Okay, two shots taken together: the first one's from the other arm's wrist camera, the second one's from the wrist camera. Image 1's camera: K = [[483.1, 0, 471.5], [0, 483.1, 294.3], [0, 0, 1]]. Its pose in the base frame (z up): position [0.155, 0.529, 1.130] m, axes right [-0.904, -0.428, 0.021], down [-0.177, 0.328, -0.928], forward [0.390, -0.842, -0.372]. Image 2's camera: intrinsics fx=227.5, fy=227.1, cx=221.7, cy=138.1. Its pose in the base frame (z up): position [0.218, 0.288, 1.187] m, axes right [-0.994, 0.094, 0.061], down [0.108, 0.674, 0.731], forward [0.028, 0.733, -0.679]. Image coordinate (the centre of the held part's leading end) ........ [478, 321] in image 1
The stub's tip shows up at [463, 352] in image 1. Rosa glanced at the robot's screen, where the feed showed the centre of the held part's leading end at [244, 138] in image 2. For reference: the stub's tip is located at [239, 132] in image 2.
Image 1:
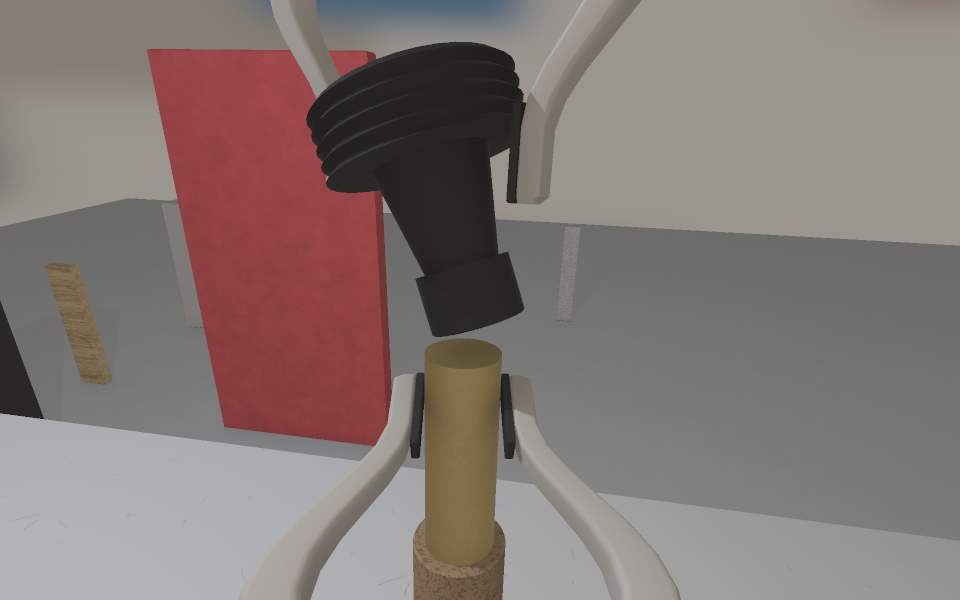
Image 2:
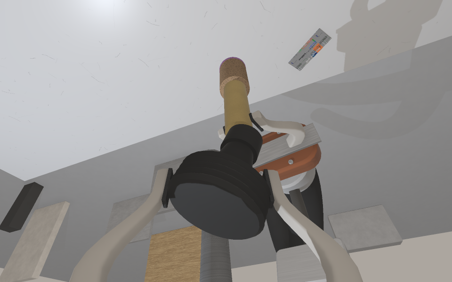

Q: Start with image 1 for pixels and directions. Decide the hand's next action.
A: Tilt the held part's rear end 18° to the right and 12° toward the viewer, pivoting on its leading end. Shift the held part 0.41 cm to the left. Then guide it straight on.
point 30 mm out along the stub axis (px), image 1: [465, 250]
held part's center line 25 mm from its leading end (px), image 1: [453, 236]
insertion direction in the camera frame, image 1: [-0.03, 0.96, 0.28]
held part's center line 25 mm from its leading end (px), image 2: [234, 161]
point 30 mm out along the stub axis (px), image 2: [242, 160]
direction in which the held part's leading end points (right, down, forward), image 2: [0.35, -0.62, 0.70]
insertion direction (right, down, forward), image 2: [-0.01, -0.67, 0.74]
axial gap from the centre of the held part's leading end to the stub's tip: 0.95 cm
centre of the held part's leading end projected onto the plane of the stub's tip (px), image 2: [243, 130]
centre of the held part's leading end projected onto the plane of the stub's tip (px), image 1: [477, 352]
